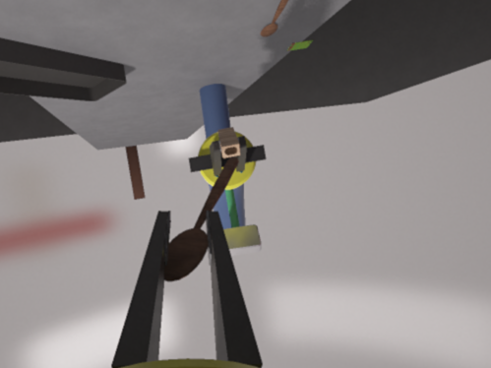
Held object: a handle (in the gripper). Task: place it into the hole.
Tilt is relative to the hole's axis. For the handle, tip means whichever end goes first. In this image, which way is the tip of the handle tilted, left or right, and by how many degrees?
Right, 23 degrees
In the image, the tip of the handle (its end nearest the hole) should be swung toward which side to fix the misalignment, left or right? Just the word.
left
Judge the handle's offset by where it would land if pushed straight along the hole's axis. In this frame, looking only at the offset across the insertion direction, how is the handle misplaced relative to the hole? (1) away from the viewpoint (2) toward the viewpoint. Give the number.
2
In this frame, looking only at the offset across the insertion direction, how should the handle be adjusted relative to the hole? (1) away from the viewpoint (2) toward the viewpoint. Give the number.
1
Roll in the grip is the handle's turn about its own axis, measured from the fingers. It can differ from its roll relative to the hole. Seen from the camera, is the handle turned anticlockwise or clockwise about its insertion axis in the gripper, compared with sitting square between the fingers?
Anticlockwise
